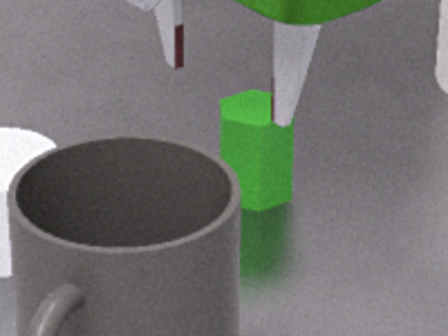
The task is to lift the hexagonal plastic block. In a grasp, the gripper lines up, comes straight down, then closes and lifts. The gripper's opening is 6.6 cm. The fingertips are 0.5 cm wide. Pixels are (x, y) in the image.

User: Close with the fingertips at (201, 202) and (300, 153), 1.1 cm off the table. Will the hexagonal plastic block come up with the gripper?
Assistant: Yes
